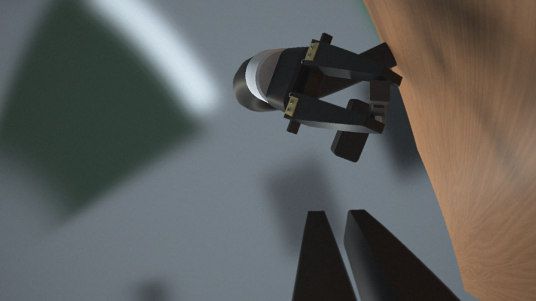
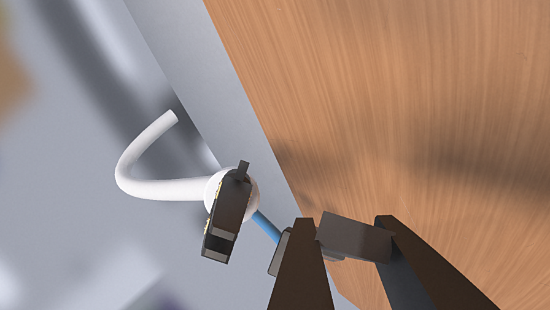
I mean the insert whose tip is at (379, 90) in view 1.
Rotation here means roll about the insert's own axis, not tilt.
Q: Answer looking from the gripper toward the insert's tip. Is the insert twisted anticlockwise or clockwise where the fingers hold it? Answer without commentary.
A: Clockwise

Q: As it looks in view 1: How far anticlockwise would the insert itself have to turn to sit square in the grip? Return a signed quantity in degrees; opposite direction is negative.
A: -18.8
